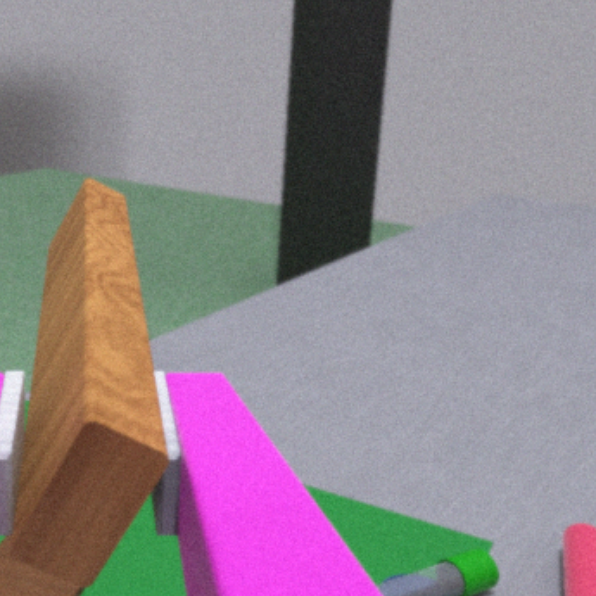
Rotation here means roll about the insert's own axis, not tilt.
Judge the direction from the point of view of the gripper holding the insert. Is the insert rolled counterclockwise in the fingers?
No
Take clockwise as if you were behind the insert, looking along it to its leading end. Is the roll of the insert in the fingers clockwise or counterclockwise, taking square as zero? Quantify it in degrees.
Clockwise, 27.6°
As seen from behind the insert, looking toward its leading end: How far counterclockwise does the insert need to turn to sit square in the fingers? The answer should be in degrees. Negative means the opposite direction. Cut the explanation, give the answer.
27.6
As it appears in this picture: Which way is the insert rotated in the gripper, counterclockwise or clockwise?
Clockwise
